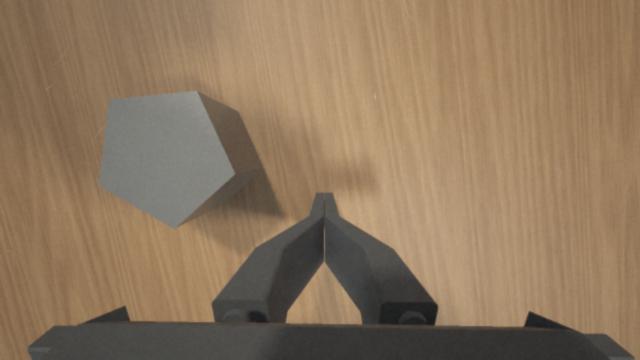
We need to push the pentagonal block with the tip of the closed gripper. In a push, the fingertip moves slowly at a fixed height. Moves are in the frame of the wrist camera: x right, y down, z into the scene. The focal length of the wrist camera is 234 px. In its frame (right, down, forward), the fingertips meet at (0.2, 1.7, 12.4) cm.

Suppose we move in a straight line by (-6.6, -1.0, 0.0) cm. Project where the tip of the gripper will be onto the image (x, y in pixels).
(200, 193)

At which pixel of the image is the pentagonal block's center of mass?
(193, 156)

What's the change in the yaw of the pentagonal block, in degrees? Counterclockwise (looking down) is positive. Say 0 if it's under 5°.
-36

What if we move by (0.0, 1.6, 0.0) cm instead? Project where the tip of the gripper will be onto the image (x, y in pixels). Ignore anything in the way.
(324, 243)
